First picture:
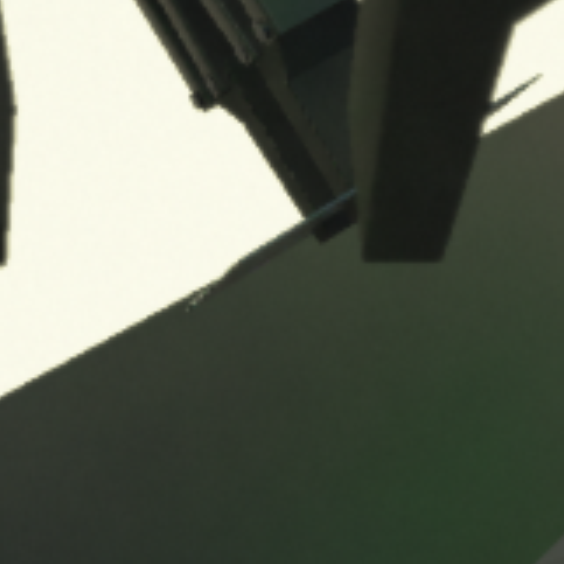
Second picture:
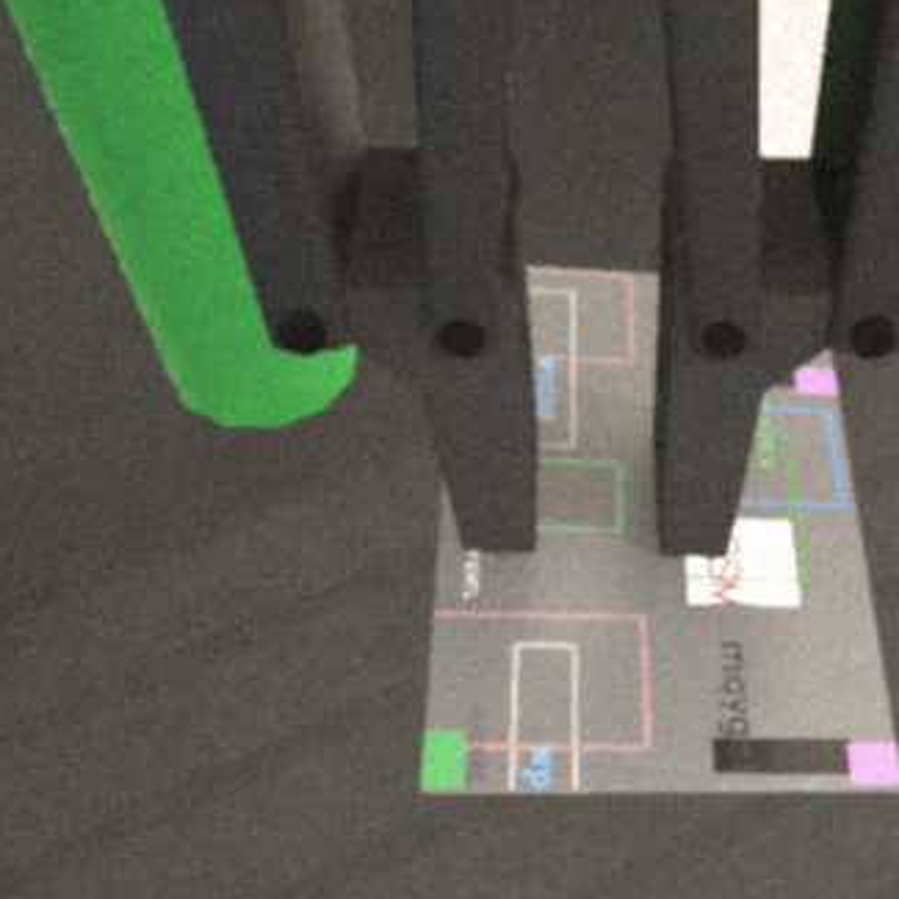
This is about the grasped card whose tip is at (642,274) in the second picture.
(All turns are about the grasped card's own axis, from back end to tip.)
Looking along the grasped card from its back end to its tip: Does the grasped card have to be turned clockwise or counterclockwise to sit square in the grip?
counterclockwise
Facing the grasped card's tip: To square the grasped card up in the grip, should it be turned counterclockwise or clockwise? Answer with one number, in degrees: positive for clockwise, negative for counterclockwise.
3
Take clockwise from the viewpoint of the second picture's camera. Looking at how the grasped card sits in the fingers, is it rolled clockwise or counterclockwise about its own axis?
clockwise
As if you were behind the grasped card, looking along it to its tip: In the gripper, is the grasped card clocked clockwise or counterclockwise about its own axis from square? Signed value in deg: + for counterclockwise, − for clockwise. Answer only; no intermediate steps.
-3
